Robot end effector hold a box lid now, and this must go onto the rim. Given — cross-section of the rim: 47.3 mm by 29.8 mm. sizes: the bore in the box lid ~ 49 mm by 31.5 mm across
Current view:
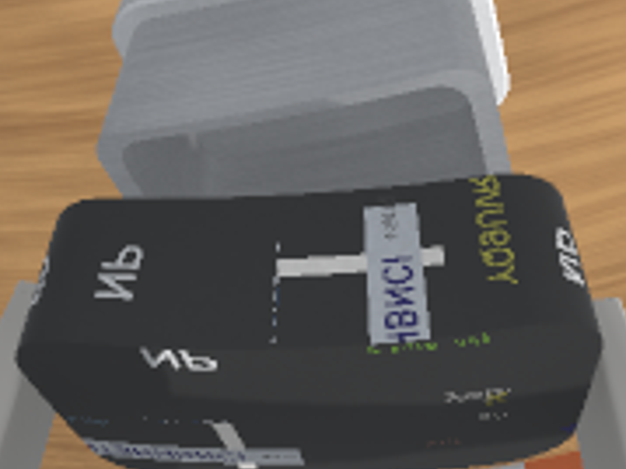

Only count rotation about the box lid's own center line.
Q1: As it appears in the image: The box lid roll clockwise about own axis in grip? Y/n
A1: no
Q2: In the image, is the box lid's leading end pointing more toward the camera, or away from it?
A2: away
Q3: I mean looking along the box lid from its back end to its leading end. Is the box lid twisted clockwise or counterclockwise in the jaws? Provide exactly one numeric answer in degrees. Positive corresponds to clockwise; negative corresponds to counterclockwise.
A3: -8
